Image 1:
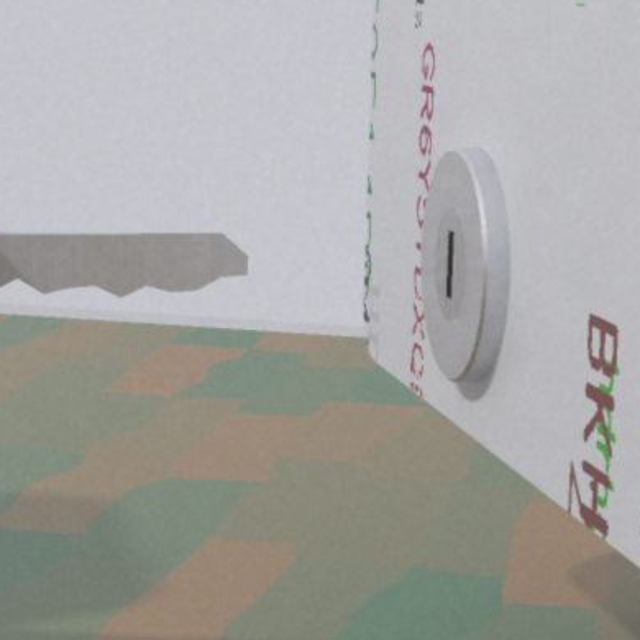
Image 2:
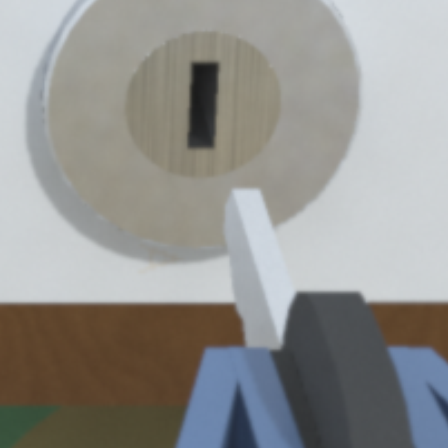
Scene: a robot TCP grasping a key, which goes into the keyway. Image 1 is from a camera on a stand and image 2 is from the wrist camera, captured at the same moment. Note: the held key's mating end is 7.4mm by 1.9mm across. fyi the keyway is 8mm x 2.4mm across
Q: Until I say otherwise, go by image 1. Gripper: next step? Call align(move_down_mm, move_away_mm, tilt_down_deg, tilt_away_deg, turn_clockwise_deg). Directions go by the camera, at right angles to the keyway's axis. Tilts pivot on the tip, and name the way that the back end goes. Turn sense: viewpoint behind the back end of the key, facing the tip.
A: align(0.1, -0.1, 0, 0, 0)
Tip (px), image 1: (246, 264)
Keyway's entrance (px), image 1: (450, 264)
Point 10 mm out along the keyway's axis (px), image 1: (367, 264)
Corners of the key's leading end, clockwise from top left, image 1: (245, 253), (248, 255), (247, 275), (244, 272)
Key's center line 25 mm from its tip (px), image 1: (25, 265)
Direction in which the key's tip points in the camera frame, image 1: [0.97, -0.01, 0.26]
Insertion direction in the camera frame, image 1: [0.96, 0.00, 0.26]
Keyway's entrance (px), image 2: (203, 105)
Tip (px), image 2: (237, 219)
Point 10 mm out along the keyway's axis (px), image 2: (216, 148)
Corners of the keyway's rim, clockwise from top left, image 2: (190, 61), (219, 61), (214, 148), (186, 148)
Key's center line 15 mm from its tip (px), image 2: (266, 313)
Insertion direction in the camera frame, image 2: [0.01, -0.41, 0.91]
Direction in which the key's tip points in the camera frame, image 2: [0.01, -0.41, 0.91]
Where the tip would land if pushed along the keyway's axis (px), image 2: (202, 104)
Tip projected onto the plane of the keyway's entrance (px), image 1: (450, 264)
